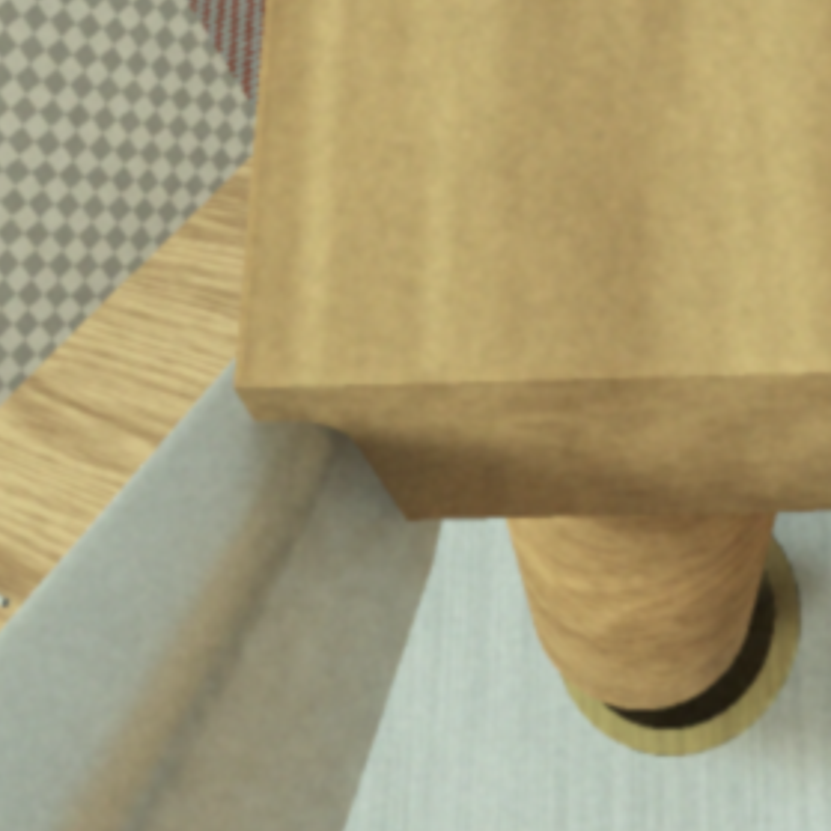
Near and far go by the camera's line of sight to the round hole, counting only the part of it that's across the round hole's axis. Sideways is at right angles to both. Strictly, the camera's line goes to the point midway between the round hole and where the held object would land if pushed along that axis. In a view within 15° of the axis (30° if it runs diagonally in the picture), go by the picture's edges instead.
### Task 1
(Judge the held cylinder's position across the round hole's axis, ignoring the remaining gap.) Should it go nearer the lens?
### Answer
Yes
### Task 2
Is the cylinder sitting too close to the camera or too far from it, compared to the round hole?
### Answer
Too far
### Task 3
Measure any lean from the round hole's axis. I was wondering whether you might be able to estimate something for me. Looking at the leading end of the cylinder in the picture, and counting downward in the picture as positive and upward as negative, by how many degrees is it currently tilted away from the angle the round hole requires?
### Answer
+11°
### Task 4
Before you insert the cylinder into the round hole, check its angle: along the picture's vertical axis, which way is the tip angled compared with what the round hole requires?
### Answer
Down
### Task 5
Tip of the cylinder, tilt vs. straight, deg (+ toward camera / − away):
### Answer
-19°
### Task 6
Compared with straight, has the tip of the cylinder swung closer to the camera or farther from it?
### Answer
farther
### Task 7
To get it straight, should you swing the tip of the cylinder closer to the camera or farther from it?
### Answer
closer
